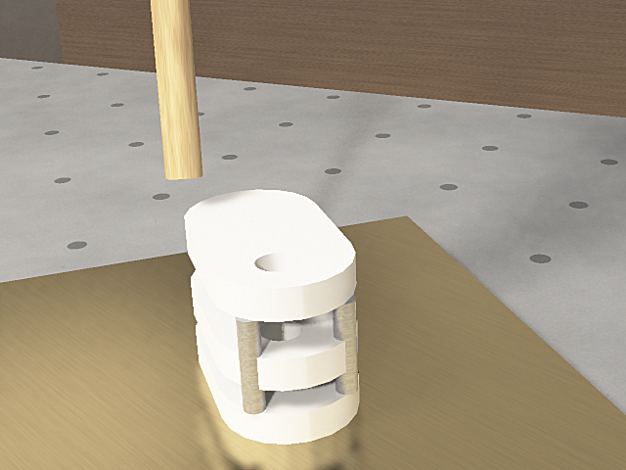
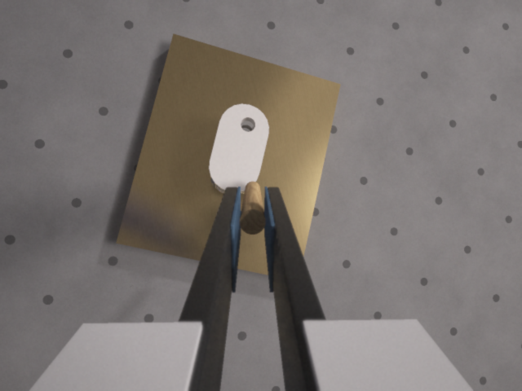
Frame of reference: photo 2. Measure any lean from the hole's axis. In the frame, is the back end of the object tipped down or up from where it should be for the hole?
down
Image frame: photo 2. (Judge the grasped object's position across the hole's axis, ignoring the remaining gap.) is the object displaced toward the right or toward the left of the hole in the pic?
toward the right
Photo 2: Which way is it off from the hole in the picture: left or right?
Right
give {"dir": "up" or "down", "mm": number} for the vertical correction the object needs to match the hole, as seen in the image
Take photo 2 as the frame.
{"dir": "up", "mm": 42}
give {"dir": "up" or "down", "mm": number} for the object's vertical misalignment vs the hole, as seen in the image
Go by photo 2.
{"dir": "down", "mm": 42}
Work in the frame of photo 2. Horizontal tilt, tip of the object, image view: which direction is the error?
Right
